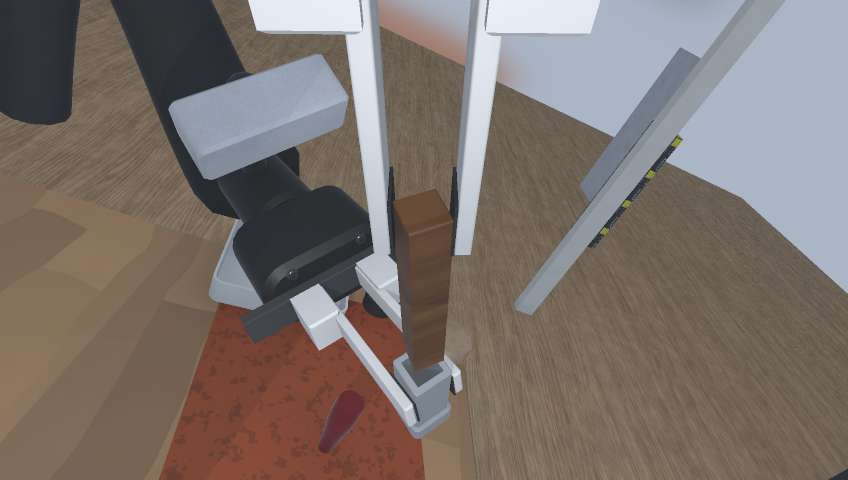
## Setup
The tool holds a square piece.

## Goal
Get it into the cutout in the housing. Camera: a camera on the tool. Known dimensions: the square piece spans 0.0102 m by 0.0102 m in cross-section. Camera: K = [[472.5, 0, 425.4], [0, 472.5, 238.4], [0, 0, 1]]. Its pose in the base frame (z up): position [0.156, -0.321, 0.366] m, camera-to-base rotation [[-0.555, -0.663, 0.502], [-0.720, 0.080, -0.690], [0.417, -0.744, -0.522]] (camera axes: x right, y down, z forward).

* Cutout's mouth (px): [422, 366]
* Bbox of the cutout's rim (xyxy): [401, 346, 443, 387]
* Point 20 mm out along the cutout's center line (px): [422, 340]
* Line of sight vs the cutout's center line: 22 degrees
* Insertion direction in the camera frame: [-0.01, 0.61, 0.79]
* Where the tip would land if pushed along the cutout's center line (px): [423, 361]

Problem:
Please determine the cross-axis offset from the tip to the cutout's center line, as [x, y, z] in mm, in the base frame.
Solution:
[-1.5, 1.2, -0.7]

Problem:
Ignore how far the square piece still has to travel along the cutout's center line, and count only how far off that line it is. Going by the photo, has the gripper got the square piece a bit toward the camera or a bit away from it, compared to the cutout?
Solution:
A bit away from the camera, 2.0 mm.

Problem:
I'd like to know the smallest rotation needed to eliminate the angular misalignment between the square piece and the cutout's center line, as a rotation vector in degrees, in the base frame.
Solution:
[0, 0, 0]

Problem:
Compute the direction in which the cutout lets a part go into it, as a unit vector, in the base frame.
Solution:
[0.00, -0.49, -0.87]

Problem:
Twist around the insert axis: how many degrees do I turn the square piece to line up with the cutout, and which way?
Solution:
12°, counterclockwise

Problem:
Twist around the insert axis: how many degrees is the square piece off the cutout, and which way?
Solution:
12°, clockwise

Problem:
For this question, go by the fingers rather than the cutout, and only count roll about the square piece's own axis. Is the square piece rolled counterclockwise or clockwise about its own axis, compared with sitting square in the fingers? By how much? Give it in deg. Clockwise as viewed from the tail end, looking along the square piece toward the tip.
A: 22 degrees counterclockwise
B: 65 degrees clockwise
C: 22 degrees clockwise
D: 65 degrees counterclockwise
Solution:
A

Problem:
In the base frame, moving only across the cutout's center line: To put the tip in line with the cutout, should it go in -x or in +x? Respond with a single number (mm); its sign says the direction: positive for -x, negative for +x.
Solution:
1.5

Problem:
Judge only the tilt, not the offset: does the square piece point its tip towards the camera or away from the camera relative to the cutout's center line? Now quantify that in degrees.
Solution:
0 degrees
